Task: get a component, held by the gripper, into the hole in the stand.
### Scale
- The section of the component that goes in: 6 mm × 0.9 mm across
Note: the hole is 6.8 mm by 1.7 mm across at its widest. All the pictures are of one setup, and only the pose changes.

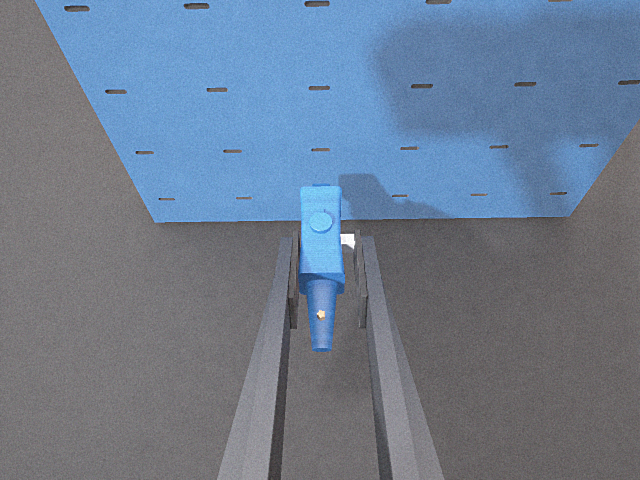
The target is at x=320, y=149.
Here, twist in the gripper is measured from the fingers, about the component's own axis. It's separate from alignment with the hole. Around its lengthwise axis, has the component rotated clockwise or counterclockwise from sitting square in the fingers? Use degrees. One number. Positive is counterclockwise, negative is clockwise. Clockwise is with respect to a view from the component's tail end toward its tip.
0.0
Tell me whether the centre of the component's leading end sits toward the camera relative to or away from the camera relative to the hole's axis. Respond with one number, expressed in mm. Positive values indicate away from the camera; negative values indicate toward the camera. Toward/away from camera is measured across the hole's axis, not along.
0.0
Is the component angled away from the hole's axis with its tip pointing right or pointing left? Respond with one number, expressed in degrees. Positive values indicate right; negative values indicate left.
0.0
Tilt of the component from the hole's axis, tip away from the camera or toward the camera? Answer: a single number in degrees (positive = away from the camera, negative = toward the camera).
0.0
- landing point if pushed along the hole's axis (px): x=320, y=149

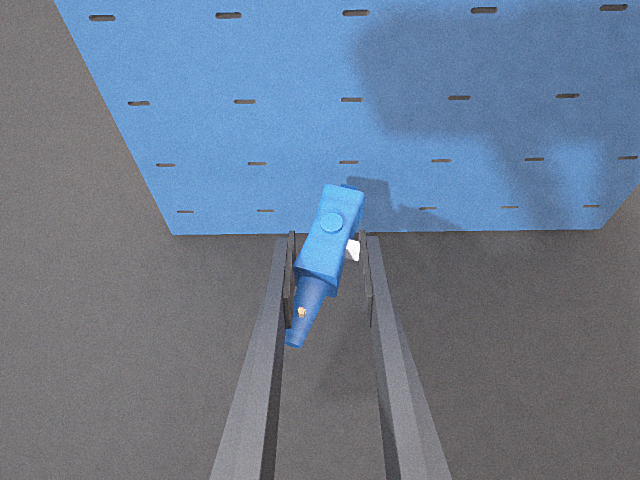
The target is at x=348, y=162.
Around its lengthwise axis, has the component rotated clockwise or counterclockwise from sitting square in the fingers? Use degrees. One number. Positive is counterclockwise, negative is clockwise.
+0.1
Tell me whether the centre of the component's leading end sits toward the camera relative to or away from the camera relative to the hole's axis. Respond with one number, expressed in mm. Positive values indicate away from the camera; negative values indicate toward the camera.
+1.6
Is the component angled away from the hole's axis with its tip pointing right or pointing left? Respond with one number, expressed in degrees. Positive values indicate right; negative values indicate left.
+17.8
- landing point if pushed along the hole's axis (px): x=348, y=165

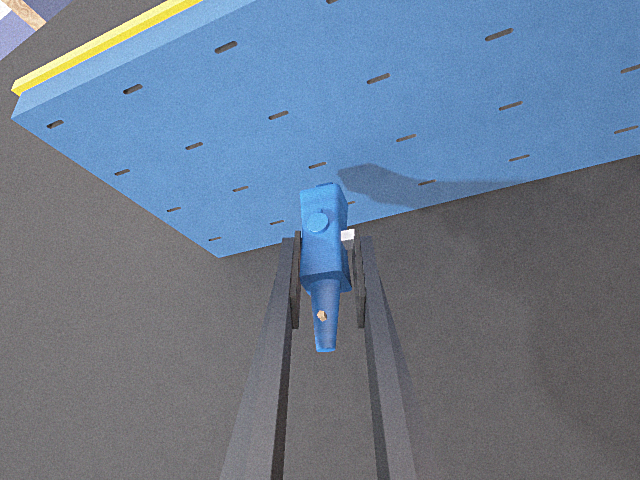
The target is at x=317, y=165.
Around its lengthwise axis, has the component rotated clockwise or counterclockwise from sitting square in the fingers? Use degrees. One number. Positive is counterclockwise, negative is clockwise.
+16.8
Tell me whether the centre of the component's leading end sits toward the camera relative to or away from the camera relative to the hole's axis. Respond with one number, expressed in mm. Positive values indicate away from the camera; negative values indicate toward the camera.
+0.2
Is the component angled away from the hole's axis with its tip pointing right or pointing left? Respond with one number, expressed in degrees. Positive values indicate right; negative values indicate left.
+0.2
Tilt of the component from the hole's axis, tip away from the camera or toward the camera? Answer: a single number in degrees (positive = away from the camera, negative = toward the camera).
+4.5
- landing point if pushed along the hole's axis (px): x=324, y=165

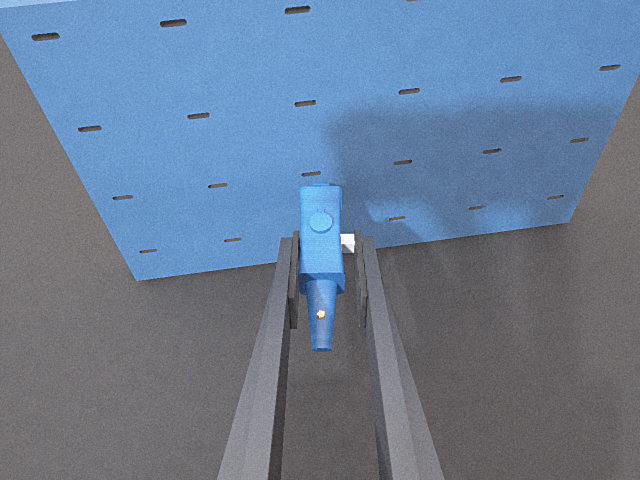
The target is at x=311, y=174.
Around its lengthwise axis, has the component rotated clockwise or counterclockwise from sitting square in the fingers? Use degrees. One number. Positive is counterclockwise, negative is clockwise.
0.0
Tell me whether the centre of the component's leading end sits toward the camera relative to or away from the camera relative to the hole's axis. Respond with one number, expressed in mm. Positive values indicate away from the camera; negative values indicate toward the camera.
+2.2
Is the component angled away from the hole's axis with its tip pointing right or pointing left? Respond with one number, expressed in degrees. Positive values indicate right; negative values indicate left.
+8.8
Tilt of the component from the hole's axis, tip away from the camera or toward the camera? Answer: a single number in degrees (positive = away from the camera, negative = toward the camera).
-8.9
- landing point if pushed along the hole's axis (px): x=319, y=177

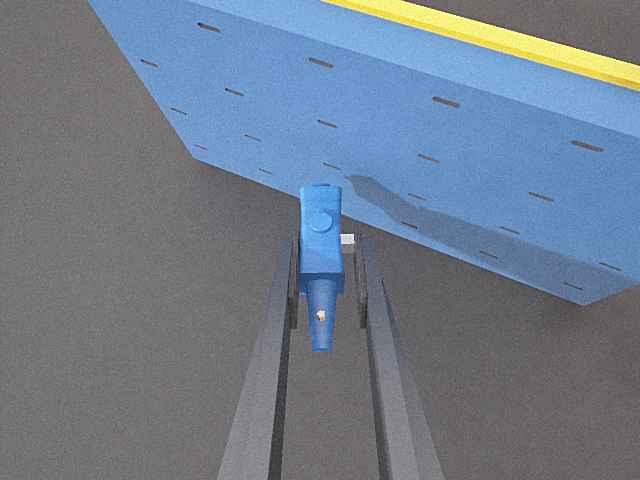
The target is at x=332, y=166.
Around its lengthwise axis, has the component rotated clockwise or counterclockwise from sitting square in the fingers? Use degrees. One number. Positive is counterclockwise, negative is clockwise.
0.0
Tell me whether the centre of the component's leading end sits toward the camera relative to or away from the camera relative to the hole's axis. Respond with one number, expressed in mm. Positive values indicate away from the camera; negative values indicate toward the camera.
-4.4
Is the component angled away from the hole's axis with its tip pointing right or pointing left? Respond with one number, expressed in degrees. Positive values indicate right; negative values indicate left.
-19.5
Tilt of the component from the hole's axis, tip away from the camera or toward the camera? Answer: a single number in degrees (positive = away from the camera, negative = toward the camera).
+21.7
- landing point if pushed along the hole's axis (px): x=332, y=160

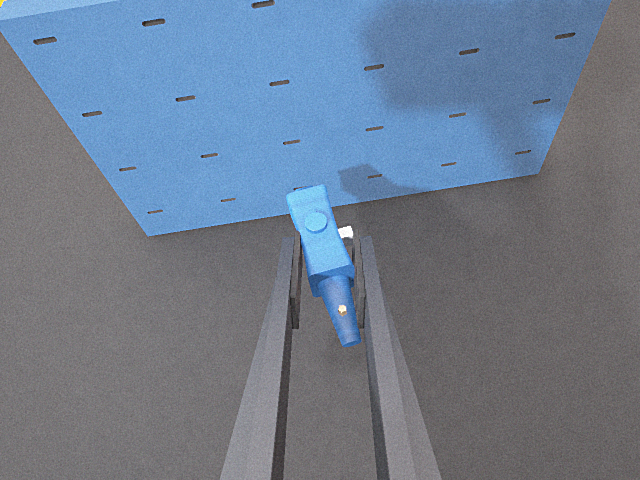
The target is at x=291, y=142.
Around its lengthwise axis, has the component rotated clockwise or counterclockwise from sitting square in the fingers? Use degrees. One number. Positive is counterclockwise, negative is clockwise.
+6.0
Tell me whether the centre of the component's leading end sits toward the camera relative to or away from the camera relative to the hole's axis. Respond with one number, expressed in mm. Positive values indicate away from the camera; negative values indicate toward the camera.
-3.7
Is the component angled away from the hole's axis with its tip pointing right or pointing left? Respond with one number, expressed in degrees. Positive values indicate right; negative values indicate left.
-7.0
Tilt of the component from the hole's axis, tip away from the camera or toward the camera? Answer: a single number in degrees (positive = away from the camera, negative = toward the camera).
+1.1
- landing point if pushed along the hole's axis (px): x=296, y=134

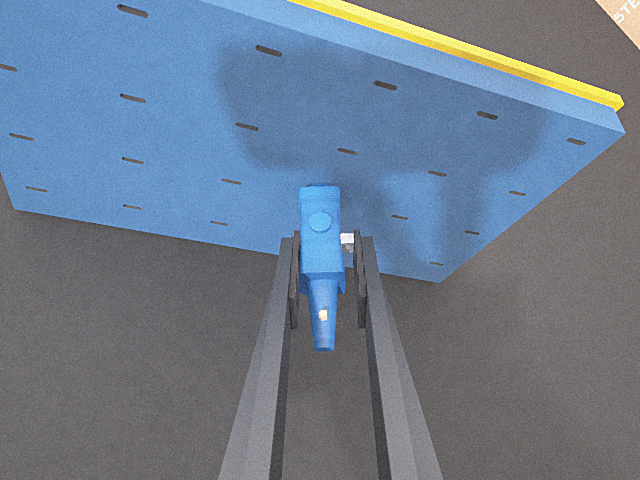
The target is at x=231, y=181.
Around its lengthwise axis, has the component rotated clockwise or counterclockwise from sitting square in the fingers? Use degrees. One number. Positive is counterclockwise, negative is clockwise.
0.0
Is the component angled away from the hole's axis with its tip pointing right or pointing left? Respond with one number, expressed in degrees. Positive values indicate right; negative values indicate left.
-1.6
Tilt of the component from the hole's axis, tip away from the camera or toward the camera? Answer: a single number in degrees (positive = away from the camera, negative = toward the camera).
+2.3
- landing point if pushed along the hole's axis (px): x=319, y=183

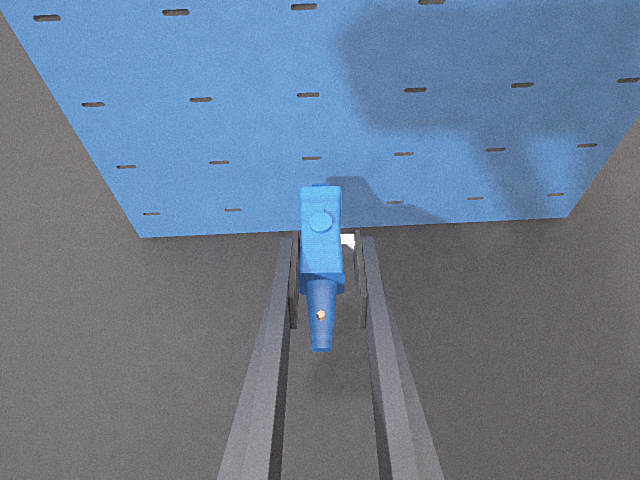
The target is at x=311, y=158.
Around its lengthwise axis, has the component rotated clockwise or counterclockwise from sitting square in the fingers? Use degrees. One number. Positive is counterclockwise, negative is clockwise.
0.0
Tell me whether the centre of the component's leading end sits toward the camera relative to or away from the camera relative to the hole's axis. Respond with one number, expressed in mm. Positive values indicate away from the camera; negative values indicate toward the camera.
+3.3
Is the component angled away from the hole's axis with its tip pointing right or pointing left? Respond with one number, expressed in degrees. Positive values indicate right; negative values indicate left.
+2.4
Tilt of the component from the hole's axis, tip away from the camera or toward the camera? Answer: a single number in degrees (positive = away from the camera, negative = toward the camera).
0.0
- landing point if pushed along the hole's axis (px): x=319, y=164
